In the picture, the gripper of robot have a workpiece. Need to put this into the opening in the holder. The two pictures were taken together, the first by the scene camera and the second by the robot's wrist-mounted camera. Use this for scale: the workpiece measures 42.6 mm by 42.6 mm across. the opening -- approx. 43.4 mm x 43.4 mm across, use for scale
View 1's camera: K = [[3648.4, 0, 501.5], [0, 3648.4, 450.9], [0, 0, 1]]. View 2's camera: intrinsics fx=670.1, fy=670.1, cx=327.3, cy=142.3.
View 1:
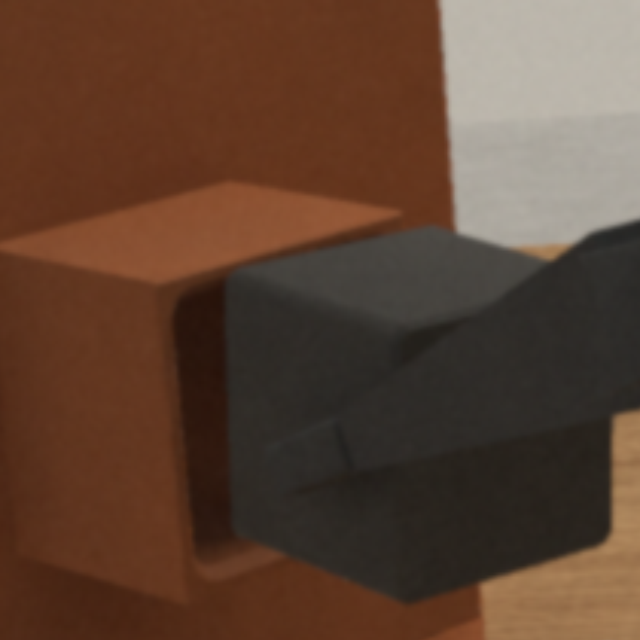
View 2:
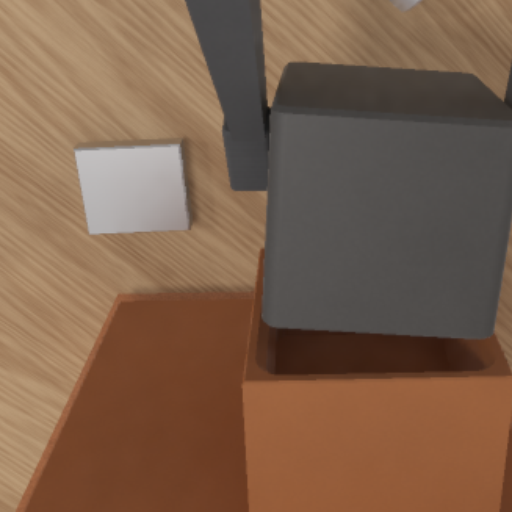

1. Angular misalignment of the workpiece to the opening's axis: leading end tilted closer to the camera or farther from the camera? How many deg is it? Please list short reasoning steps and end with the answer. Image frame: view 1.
Leading end at (335, 378)
30 mm back along its center line: (461, 422)
If it were straight, that would be at (470, 409)
The difference has a component of 5.9 px closer to the camera
At about 4.7 px/mm, that's 5.9 / 4.7 = 1.3 mm
Its tail end leans asin(1.3 / 30) = 2° that way, so its leading end points farther from the camera
=> 2 deg farther
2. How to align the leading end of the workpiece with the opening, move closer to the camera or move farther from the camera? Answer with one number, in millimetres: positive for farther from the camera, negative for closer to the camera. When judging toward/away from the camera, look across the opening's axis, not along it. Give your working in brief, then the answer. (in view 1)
View 1: leading end at (335, 378), opening at (296, 405)
View 2: leading end at (371, 278), opening at (367, 302)
Let g be the gap along the axis, d the offset away from view 1's camera, and s the offset downward in view 1
s ≈ -5.3 mm
In view 1 it looks 4.8 mm out along the axis: 0.68 g + 0.73 d = 4.8
In view 2 it looks 0.6 mm across the axis (right is positive): -0.95 d + 0.31 s = 0.6
Solving: g = 9.6 mm, d = -2.4 mm
=> 2.4
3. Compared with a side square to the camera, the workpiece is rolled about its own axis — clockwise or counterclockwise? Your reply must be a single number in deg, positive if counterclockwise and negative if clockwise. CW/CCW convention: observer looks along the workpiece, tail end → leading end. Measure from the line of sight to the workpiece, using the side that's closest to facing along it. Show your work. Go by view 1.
Across its leading end, its midline runs from (332, 251) to (337, 503)
Square to the camera, that would run from (378, 254) to (291, 503)
So it's rolled about 26° counterclockwise
=> 26
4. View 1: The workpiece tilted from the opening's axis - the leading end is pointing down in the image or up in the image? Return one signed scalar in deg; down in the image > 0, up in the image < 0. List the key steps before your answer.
Leading end at (335, 378)
30 mm back along its center line: (461, 422)
If it were straight, that would be at (470, 409)
The difference has a component of 15.4 px down in the image
At about 6.73 px/mm, that's 15.4 / 6.73 = 2.3 mm
Its tail end leans asin(2.3 / 30) = 4° that way, so its leading end points up in the image
=> -4
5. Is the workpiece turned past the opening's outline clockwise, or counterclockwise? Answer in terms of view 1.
clockwise
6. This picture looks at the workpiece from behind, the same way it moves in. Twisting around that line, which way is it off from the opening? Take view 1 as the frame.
Clockwise.
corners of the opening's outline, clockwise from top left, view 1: (178, 302), (387, 241), (406, 500), (203, 573)
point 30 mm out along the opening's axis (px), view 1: (429, 436)
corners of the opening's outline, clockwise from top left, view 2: (274, 254), (445, 252), (489, 364), (264, 368)
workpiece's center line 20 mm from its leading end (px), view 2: (379, 189)
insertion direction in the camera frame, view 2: [0.00, 0.94, 0.35]
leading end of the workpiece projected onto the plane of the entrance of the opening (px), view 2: (370, 317)
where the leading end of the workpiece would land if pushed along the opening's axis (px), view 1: (293, 369)
